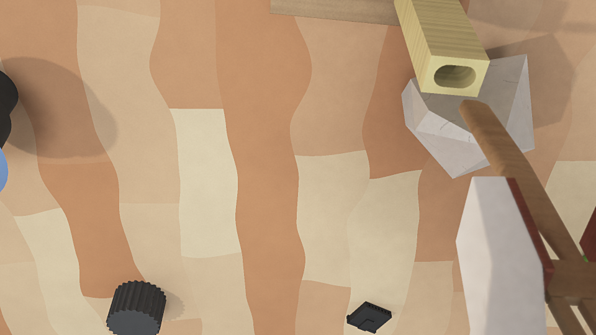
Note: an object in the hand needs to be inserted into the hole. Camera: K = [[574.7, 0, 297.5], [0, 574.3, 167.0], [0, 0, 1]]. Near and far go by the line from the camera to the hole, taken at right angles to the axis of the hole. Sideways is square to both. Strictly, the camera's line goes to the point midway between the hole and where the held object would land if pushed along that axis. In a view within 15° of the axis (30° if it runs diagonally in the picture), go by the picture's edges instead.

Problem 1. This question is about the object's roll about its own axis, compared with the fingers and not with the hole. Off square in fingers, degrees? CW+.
+6°
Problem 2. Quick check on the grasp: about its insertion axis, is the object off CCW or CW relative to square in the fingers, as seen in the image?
CW
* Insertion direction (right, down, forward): [0.00, -0.64, 0.77]
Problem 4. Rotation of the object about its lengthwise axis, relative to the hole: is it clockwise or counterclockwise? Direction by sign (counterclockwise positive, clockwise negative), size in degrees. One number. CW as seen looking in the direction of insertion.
0
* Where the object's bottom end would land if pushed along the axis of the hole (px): (462, 84)
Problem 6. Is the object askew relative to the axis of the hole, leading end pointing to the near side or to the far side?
Far side
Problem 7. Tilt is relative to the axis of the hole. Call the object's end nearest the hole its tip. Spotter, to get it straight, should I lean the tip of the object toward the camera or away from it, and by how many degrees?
Toward the camera, 8°
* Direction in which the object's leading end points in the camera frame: [-0.01, -0.51, 0.86]
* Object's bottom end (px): (470, 103)
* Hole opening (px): (454, 76)
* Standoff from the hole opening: 1.1 cm
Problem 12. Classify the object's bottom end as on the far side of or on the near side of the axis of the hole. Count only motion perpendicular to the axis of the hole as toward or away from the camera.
Far side
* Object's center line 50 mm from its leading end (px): (531, 197)
